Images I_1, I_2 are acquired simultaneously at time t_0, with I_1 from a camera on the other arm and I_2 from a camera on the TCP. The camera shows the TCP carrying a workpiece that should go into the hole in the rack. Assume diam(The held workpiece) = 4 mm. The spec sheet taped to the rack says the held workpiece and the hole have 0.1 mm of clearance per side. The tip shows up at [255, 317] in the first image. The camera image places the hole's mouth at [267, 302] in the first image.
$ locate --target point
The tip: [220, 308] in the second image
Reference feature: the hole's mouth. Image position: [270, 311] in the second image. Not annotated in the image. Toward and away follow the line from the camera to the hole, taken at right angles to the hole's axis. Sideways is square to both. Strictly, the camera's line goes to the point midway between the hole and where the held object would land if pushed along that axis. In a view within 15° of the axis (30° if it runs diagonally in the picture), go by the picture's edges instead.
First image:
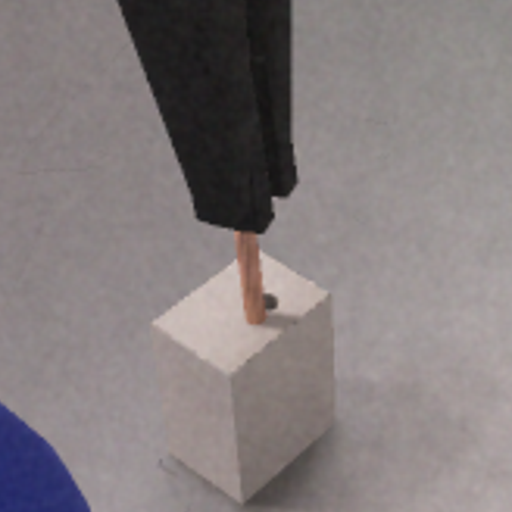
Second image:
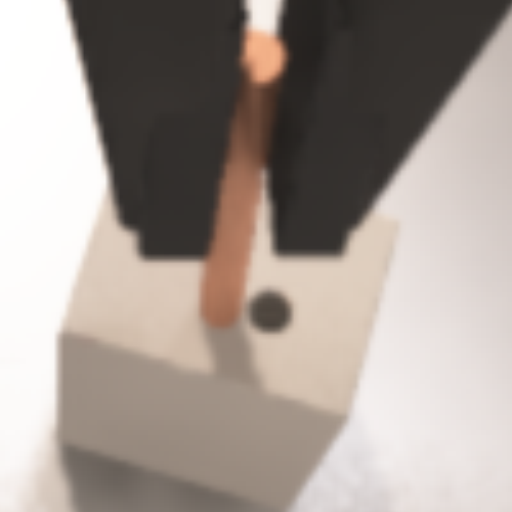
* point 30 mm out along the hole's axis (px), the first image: [259, 186]
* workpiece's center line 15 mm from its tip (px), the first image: [249, 264]
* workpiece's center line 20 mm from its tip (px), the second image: [230, 226]
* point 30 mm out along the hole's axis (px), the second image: [321, 180]
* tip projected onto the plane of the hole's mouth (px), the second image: [219, 309]
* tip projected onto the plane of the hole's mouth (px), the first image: [256, 318]
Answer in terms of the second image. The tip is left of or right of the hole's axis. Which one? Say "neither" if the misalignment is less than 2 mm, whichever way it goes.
left
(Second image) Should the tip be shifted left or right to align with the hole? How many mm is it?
4.5 mm right
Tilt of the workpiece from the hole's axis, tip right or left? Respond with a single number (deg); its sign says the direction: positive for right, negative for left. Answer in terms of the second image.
3
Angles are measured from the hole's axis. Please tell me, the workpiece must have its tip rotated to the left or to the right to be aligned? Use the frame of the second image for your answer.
To the left.
